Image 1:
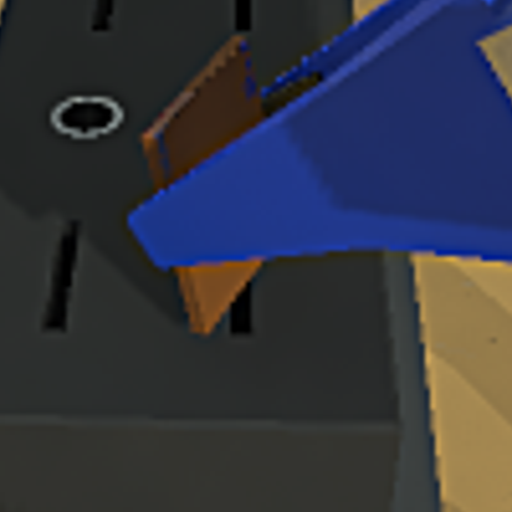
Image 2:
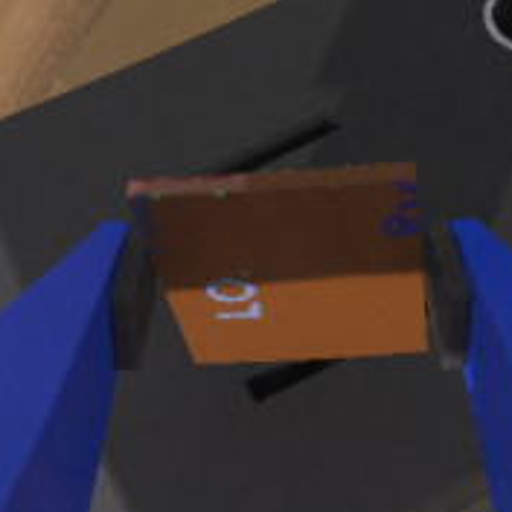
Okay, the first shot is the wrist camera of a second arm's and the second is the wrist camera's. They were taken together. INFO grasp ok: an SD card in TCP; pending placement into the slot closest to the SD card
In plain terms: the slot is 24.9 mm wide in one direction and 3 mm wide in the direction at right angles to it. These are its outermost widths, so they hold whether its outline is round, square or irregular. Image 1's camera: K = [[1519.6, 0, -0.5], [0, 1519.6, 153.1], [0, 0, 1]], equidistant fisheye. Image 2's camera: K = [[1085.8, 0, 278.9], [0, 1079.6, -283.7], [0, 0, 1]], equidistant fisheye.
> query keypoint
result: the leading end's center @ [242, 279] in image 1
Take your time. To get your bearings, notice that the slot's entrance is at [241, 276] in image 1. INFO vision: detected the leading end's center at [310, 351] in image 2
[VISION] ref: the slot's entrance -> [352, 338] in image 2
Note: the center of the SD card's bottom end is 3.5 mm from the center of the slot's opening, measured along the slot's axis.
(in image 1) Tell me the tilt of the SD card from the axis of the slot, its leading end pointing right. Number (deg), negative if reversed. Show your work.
Leading end at [242, 279]
30 mm back along its center line: [198, 97]
If it were straight, that would be at [245, 95]
The difference has a component of 46.5 px left
At about 7.84 px/mm, that's 46.5 / 7.84 = 5.9 mm
Its top leans asin(5.9 / 30) = 11° that way, so its leading end points right
Answer: 11

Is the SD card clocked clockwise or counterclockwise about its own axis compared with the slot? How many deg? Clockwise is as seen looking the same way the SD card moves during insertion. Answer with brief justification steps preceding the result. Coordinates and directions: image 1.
Across its leading end, its midline runs from [235, 278] to [249, 281]
Matched to the slot, that would run from [235, 280] to [249, 278]
So it's rolled about 28° clockwise
Answer: 28° clockwise

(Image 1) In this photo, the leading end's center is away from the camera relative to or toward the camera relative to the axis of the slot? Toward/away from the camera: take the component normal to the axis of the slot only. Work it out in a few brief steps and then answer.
Image 1: leading end at [242, 279], slot at [241, 276]
Image 2: leading end at [310, 351], slot at [352, 338]
Let g be the gap along the axis, d the offset away from image 1's camera, and s the offset to the right in image 1
s ≈ 0.1 mm
In image 1 it looks -0.5 mm out along the axis: 0.78 g + 0.63 d = -0.5
In image 2 it looks -4.3 mm across the axis (right is positive): 0.85 d + 0.53 s = -4.3
Solving: g = 3.5 mm, d = -5.1 mm
Answer: toward

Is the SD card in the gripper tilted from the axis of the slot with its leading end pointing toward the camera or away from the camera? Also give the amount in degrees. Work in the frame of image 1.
1° toward
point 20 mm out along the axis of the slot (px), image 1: [243, 160]
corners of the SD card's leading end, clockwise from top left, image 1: [275, 227], [287, 229], [206, 336], [193, 333]
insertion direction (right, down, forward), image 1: [0.08, 0.83, 0.56]
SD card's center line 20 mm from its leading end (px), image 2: [287, 255]
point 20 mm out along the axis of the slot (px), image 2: [355, 276]
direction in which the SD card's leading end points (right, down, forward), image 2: [0.13, 0.87, 0.48]
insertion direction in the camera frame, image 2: [0.04, 0.77, 0.64]
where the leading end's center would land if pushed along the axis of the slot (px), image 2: [311, 360]
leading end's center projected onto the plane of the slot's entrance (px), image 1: [242, 299]
